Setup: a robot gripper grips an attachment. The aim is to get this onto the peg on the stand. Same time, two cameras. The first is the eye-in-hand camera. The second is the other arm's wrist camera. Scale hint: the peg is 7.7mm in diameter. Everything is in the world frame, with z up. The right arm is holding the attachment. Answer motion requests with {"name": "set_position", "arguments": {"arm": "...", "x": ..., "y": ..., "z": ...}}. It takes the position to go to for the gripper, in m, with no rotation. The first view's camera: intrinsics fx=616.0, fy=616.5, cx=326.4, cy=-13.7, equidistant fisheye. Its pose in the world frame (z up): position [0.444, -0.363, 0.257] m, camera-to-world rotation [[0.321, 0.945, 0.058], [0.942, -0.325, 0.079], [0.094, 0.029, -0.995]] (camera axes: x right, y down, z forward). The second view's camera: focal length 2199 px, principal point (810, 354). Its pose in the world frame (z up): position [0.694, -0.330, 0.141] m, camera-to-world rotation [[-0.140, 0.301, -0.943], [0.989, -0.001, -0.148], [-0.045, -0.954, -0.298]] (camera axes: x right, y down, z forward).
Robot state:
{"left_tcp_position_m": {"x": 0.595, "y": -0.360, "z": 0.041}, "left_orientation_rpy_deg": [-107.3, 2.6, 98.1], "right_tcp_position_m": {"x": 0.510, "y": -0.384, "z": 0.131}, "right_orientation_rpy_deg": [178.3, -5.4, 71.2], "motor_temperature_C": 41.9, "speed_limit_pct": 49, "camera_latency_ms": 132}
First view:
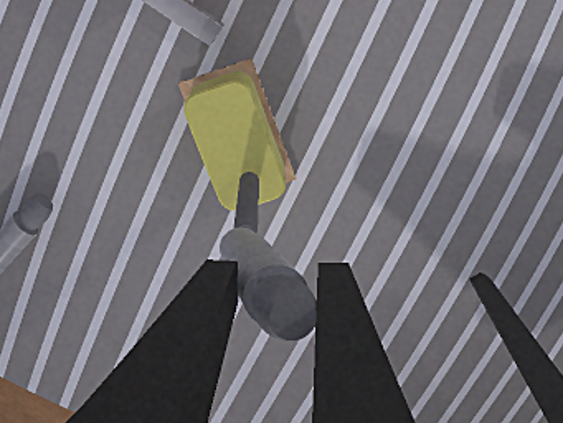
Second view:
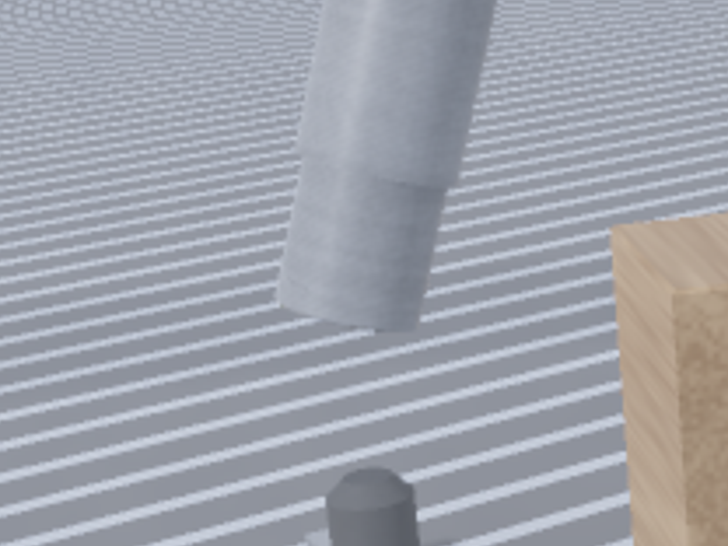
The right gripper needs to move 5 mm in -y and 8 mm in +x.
{"name": "set_position", "arguments": {"arm": "right", "x": 0.518, "y": -0.389, "z": 0.131}}
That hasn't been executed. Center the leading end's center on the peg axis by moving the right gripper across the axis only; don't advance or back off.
{"name": "set_position", "arguments": {"arm": "right", "x": 0.511, "y": -0.383, "z": 0.131}}
